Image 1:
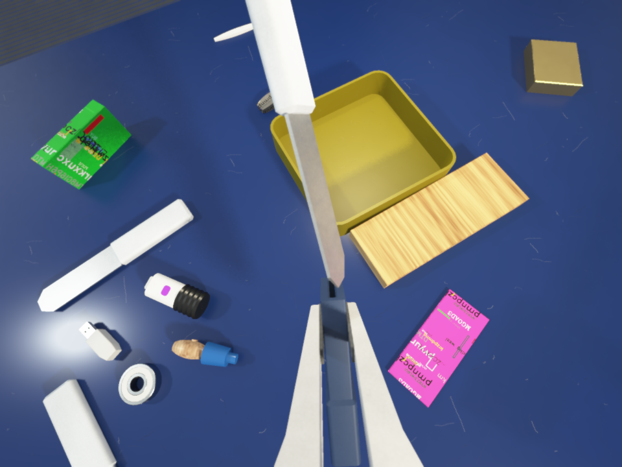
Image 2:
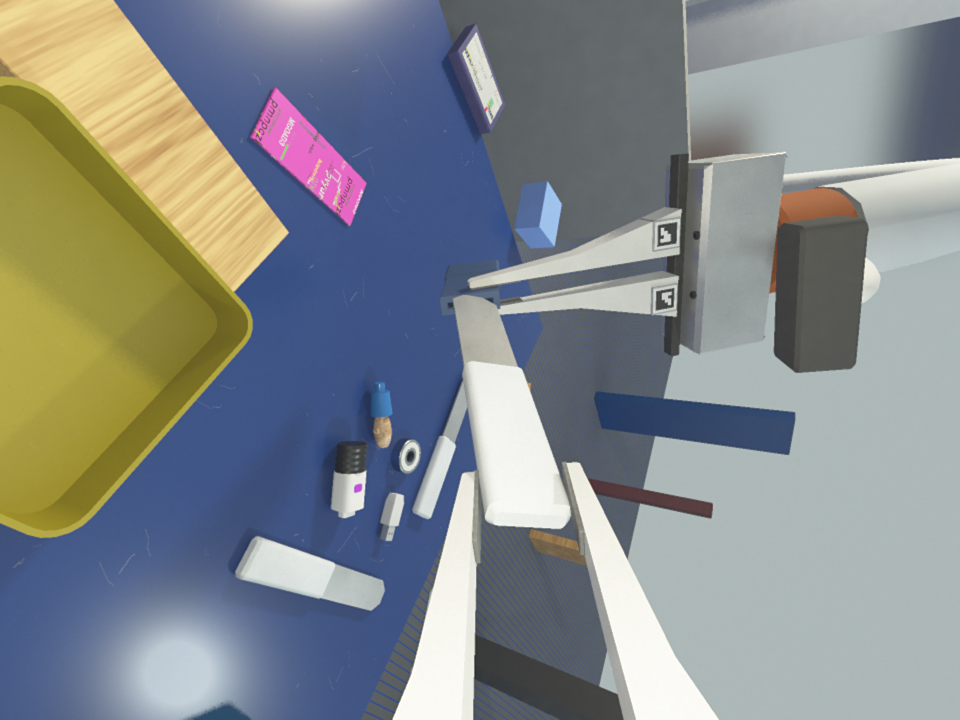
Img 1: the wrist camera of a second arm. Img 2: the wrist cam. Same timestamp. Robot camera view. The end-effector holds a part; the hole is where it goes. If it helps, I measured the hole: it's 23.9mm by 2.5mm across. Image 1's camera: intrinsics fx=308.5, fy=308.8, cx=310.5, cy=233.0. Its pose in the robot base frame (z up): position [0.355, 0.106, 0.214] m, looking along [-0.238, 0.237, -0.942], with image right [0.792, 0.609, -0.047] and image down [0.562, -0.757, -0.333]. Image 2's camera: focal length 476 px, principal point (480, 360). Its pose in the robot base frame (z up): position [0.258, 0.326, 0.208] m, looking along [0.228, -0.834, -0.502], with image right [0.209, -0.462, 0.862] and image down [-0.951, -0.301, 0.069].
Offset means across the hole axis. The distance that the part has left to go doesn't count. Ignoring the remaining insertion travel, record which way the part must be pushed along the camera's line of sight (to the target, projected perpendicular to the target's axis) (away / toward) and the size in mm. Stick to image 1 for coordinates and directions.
Away, 2.0 mm
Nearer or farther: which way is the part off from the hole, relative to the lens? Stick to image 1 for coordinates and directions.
Nearer
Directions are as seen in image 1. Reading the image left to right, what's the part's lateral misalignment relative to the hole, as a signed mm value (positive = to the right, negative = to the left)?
+4.2 mm
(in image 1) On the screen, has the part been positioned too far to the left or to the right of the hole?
It has been positioned too far to the right.
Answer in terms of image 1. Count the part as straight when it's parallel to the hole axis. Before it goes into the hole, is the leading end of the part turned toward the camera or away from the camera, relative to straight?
away
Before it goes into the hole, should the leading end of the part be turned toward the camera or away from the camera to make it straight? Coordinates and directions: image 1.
toward
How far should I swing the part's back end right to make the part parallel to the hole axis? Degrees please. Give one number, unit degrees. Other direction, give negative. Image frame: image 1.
9
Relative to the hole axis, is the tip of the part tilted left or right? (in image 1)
Right
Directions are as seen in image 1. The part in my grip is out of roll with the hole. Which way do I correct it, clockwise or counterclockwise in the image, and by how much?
Counterclockwise, by 19°.
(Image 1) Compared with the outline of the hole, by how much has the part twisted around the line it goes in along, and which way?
Clockwise, 19°.
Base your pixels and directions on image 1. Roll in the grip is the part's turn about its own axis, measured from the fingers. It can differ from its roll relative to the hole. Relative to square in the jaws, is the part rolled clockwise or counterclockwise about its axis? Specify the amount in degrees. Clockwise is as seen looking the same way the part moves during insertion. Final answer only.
Clockwise, 20°
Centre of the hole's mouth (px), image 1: (331, 287)
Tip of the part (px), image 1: (340, 282)
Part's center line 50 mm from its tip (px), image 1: (312, 171)
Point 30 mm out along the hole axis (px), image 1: (326, 221)
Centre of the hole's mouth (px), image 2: (470, 303)
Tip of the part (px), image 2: (473, 296)
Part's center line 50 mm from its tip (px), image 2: (485, 343)
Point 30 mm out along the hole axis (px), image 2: (468, 321)
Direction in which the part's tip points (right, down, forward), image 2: [-0.12, -0.52, 0.84]
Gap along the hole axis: 2.8 mm
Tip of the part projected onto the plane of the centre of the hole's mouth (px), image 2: (473, 295)
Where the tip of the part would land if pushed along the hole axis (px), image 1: (341, 288)
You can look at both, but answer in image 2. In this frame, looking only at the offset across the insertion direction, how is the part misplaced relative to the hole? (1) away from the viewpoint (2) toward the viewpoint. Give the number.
2
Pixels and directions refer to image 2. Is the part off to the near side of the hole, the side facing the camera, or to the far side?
near
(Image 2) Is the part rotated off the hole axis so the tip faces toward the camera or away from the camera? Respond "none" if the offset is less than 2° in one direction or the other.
Toward
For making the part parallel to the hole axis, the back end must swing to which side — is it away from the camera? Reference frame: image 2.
No
